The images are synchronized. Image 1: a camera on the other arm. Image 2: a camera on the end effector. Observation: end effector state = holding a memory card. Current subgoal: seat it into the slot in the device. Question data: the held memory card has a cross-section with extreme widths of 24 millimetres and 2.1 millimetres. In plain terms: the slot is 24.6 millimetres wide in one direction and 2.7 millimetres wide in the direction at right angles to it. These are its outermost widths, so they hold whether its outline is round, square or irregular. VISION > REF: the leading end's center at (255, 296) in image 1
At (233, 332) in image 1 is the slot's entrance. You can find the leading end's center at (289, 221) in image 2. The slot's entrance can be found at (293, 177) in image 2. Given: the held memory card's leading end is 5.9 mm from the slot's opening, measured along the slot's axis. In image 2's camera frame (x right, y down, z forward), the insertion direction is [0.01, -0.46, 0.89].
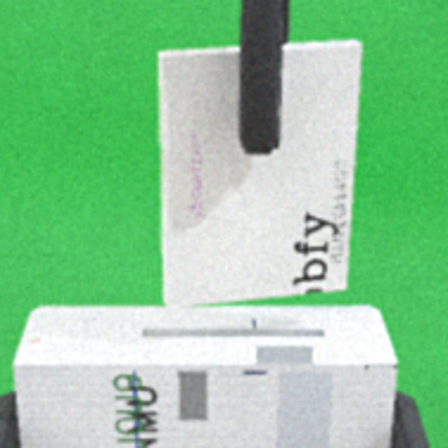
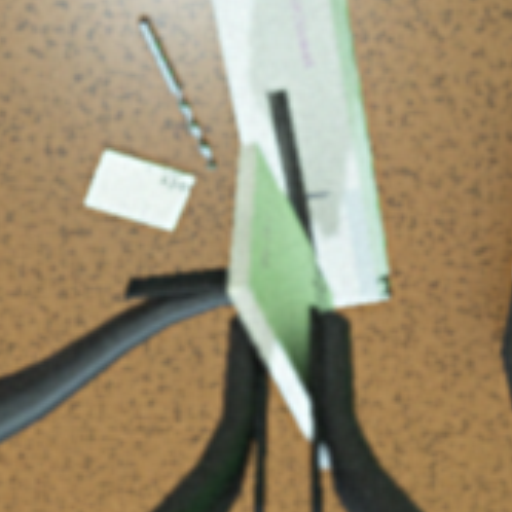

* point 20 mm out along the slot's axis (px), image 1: (235, 190)
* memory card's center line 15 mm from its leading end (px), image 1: (258, 186)
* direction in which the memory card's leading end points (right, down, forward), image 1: [0.01, 0.90, 0.44]
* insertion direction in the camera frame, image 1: [0.01, 0.90, 0.44]
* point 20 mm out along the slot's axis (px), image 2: (292, 262)
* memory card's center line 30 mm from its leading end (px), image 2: (287, 369)
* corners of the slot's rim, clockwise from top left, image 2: (265, 91), (287, 88), (319, 258), (298, 261)
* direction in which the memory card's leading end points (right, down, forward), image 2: [0.01, -0.46, 0.89]
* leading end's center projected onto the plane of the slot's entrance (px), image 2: (289, 198)
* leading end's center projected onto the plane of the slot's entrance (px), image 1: (254, 336)
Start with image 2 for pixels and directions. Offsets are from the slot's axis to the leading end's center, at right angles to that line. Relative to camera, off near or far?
Far
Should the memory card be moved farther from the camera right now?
No
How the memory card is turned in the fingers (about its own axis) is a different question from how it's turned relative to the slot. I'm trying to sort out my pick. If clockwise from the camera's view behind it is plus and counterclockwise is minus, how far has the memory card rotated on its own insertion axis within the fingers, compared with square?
-24°
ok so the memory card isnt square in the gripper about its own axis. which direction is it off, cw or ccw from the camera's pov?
ccw
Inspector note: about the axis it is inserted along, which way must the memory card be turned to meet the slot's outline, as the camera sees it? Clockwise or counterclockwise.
clockwise
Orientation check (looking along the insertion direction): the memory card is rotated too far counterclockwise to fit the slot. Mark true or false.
True
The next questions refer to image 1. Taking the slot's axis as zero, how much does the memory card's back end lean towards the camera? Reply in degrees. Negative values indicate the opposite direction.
0
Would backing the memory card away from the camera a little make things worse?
No
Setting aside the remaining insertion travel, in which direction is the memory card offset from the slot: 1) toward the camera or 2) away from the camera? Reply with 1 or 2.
1
